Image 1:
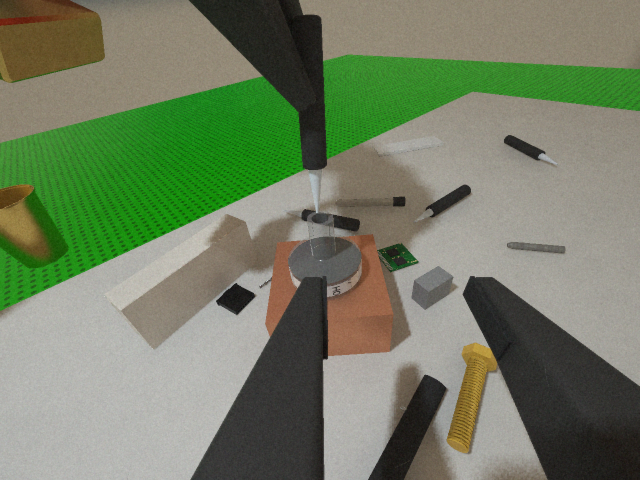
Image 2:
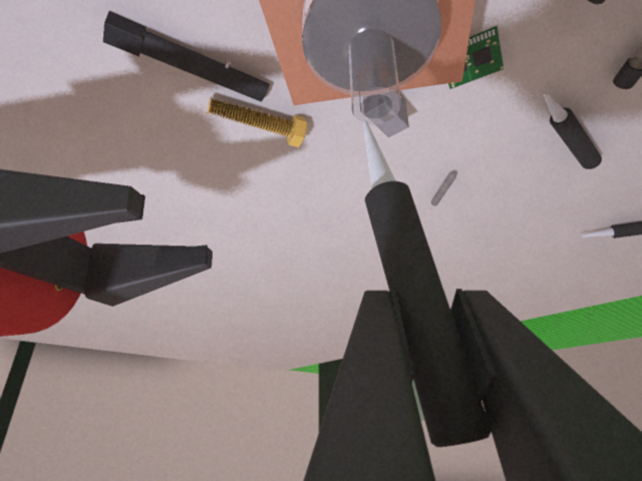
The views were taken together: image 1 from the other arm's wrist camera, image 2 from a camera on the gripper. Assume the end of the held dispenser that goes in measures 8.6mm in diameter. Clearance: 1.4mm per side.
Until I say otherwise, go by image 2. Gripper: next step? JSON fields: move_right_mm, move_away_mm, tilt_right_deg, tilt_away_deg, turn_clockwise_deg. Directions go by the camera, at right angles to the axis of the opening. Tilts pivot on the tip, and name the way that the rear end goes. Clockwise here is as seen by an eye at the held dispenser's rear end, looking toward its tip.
{"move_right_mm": 4.3, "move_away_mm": 0.8, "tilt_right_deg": -10, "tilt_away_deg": -3, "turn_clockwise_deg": 0}
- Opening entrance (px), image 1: [319, 218]
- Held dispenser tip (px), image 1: [317, 212]
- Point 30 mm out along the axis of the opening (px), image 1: [315, 177]
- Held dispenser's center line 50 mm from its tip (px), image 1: [312, 129]
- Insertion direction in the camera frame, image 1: [0.10, 0.77, 0.63]
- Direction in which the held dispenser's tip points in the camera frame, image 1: [0.05, 0.87, 0.49]
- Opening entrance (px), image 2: [376, 106]
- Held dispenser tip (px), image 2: [364, 122]
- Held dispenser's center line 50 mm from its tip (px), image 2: [404, 252]
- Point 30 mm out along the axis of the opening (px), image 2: [382, 175]
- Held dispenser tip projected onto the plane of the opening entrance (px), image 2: [363, 106]
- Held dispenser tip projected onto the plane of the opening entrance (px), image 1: [318, 222]

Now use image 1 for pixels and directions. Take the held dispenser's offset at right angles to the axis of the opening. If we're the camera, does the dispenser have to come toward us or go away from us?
away from us

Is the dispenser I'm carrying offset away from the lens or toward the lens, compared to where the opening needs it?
It's offset toward the lens.

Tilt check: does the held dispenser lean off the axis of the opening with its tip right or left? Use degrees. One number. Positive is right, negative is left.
-3
